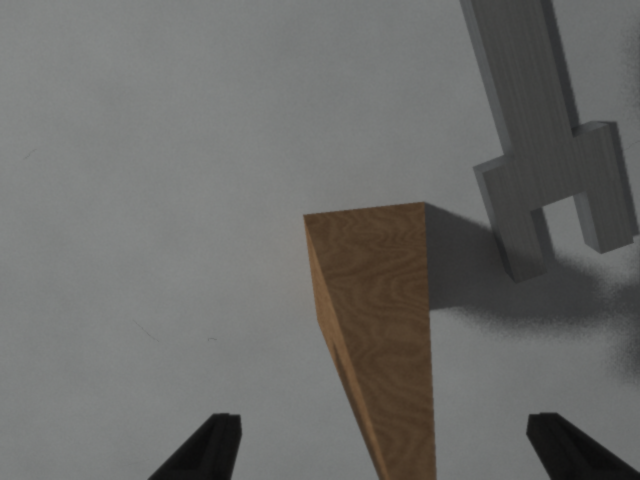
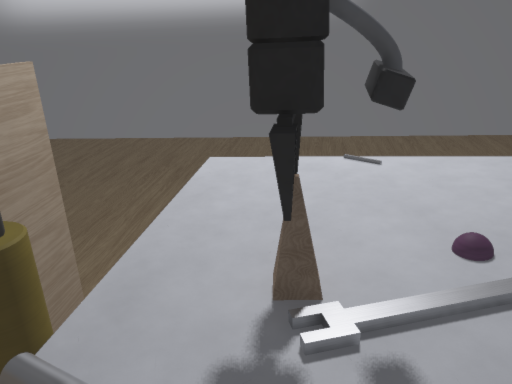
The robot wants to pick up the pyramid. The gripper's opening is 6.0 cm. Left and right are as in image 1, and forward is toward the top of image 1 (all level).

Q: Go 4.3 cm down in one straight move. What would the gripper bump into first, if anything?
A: Nothing
